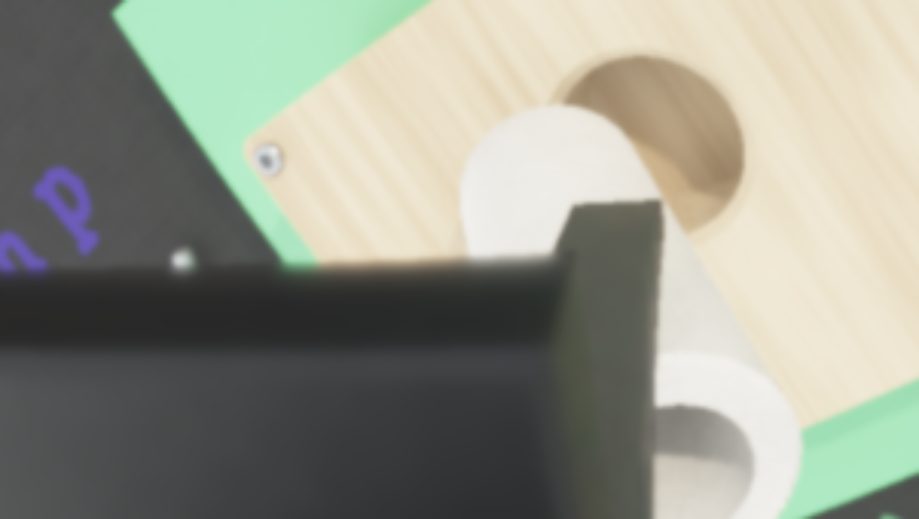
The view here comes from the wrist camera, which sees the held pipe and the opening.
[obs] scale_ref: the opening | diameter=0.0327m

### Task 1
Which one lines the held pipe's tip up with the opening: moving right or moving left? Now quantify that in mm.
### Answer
right, 10.9 mm

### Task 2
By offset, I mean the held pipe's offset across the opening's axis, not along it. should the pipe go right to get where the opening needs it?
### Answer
yes

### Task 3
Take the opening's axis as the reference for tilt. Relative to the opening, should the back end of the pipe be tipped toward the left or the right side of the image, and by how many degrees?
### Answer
Toward the left side, 27 degrees

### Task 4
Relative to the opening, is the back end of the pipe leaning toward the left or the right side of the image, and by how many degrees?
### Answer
Toward the right side, 27 degrees

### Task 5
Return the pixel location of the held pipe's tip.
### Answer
[552, 193]

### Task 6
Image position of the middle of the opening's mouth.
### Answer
[645, 153]

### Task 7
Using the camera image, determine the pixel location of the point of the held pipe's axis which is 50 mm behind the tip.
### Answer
[616, 354]

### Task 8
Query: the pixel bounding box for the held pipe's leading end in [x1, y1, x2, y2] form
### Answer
[460, 105, 642, 276]

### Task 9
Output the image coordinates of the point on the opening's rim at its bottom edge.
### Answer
[648, 242]

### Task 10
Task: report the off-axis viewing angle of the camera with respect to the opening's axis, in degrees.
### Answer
27°

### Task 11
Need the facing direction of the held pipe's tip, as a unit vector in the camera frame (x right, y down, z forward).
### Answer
[-0.29, -0.34, 0.89]

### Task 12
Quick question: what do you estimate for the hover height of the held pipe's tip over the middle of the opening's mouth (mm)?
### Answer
15.8 mm

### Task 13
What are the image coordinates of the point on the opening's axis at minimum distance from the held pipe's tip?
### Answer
[619, 192]

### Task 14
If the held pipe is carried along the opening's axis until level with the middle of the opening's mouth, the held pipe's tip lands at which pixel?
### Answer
[582, 155]

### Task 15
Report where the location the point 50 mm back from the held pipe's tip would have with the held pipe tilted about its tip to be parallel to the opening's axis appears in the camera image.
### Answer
[421, 363]
